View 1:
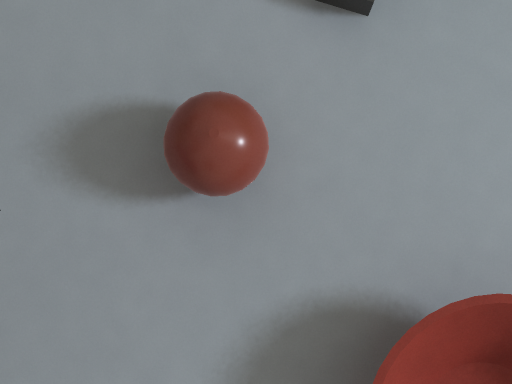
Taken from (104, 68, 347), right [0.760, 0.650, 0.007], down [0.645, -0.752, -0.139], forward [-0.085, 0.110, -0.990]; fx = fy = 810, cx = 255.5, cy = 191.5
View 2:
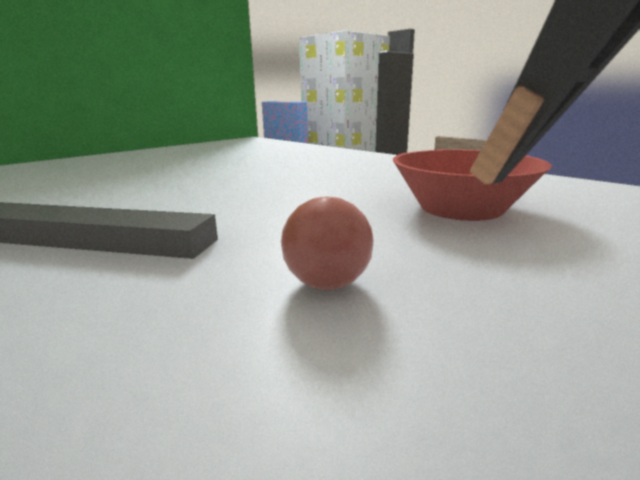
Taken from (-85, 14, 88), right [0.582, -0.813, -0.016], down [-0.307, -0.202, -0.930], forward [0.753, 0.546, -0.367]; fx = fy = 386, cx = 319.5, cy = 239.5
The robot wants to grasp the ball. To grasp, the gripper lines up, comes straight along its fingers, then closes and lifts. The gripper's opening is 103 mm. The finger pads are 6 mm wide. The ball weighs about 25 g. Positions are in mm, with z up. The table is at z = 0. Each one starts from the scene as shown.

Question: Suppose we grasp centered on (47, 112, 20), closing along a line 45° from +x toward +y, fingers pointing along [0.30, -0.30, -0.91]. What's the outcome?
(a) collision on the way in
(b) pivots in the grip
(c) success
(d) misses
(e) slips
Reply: c

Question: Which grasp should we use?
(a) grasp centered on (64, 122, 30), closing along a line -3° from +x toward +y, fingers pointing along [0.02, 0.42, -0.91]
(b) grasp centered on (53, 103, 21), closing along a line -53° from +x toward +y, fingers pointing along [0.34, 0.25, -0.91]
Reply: (b)

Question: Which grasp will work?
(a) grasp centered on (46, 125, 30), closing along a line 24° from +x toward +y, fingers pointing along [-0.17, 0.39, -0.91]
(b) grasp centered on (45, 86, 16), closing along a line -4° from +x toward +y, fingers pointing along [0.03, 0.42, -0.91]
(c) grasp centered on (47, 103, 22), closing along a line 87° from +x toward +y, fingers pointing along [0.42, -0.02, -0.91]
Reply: (c)

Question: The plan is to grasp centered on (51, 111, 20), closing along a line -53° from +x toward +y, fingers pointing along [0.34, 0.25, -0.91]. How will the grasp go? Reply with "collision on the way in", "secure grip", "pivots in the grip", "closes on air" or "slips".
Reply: secure grip

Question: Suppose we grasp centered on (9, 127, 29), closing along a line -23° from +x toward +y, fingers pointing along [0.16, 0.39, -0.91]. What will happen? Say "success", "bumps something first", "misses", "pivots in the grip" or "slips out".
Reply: bumps something first

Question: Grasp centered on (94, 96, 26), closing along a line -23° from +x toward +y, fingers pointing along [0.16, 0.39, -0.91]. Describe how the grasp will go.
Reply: A finger hits the ball on the way in.

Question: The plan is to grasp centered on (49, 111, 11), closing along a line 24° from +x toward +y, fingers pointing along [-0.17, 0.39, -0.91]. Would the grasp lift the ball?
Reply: Yes

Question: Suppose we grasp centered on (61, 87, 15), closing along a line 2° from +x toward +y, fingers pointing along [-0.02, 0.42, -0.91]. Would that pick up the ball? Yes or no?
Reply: No
